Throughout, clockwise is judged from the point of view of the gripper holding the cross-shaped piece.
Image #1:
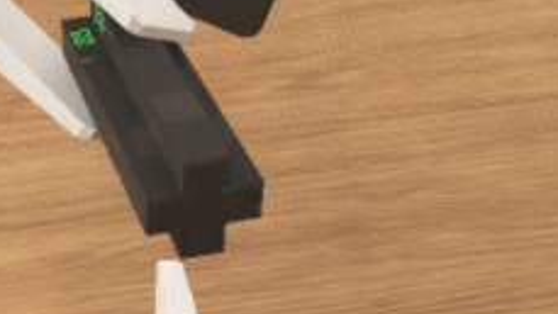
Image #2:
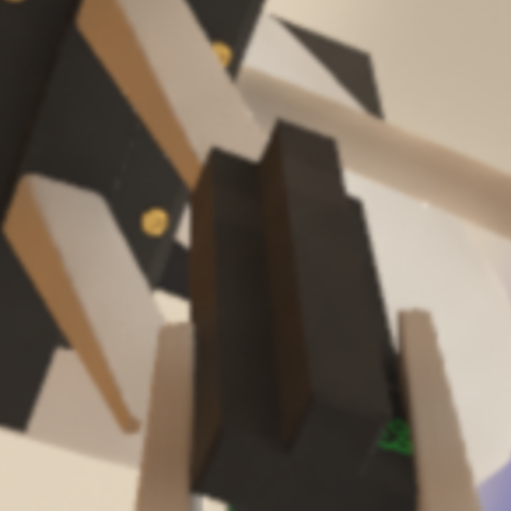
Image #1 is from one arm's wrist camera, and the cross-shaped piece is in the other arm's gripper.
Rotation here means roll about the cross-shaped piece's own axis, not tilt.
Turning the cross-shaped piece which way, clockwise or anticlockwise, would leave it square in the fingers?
Anticlockwise
